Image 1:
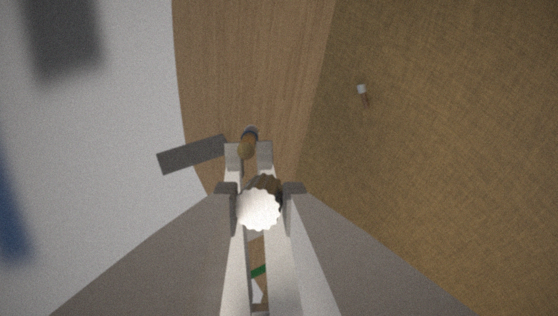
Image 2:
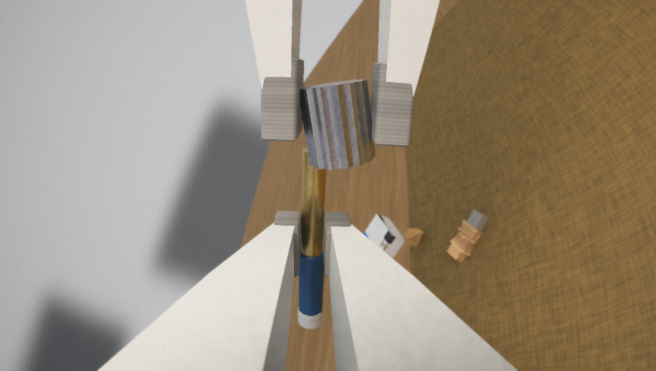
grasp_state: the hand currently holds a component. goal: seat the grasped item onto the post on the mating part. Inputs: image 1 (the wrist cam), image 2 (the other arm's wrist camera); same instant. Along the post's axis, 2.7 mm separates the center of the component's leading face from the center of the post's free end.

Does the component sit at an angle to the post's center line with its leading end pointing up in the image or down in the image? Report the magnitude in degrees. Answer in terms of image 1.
1° up
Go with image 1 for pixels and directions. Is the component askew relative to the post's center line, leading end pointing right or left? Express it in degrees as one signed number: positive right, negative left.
10
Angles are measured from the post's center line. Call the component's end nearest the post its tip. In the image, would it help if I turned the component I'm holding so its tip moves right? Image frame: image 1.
No
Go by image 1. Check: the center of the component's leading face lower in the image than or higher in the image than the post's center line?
Lower
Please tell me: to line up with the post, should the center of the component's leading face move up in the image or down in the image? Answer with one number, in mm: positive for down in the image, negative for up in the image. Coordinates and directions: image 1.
-18
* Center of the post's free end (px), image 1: [245, 151]
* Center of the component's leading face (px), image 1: [265, 192]
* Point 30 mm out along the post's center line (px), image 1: [241, 167]
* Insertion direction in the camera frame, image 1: [-0.05, -0.18, 0.98]
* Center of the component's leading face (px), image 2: [342, 158]
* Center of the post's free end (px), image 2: [314, 150]
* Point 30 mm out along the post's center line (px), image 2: [317, 58]
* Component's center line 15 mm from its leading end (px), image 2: [335, 104]
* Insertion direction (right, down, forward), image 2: [-0.04, 0.94, 0.33]
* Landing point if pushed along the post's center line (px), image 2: [341, 168]
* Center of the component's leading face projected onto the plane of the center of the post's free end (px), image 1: [265, 190]
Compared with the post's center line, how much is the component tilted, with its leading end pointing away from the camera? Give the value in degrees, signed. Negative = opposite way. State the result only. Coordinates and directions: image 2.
1
